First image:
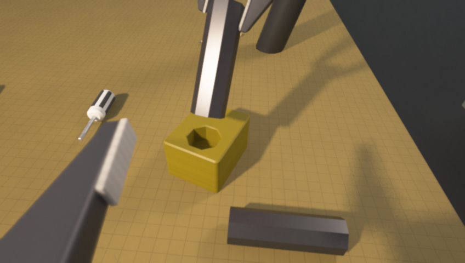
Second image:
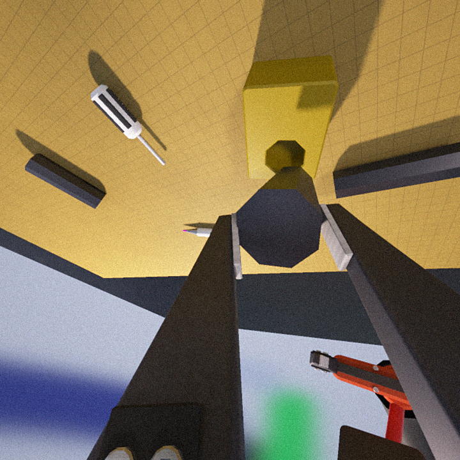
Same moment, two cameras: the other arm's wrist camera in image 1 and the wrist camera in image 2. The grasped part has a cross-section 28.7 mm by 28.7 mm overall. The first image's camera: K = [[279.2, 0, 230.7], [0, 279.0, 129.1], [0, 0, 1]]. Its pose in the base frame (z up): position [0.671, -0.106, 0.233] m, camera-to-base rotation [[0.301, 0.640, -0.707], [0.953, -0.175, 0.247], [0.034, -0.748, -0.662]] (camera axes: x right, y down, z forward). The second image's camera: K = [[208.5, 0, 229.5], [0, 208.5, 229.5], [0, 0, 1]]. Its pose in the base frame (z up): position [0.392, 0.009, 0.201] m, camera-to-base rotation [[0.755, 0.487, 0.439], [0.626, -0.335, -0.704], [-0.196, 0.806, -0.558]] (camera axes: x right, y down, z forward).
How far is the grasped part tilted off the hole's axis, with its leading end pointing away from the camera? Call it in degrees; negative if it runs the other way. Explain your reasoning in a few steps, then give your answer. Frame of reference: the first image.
If it were straight, the grasped part would be seen about 51° from end-on
It's seen about 83° from end-on
Its rear end leans 83 - 51 = 32° further from the camera, so its leading end points nearer to the camera
Answer: -32
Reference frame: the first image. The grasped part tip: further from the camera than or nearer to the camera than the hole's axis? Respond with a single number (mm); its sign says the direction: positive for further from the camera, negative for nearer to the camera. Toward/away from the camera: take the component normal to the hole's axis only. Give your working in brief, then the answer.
The first image: leading end at (207, 115), hole at (203, 136)
The second image: leading end at (291, 186), hole at (284, 158)
Let g be the gap along the axis, d the offset away from the first image's camera, and s the offset to the right in the first image
s ≈ 4.2 mm
In the first image it looks 19.2 mm out along the axis: 0.73 g + 0.68 d - 0.01 s = 19.2
In the second image it looks 20.0 mm out along the axis: 0.58 g - 0.71 d - 0.4 s = 20.0
Solving: g = 31.1 mm, d = -5.1 mm
Answer: -5.1
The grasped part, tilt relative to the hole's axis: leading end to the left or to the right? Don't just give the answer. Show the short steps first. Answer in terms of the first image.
Leading end at (207, 115)
50 mm back along its center line: (217, 58)
If it were straight, that would be at (206, 64)
The difference has a component of 12.5 px to the right
At about 1.23 px/mm, that's 12.5 / 1.23 = 10.2 mm
Its rear end leans asin(10.2 / 50) = 12° that way, so its leading end points to the left
Answer: Left
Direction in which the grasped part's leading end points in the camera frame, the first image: [-0.19, 0.97, 0.15]
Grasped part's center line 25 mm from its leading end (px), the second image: (289, 192)
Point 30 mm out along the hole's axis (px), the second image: (283, 182)
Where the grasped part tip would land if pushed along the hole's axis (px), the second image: (292, 160)
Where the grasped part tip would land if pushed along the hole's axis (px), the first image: (208, 140)
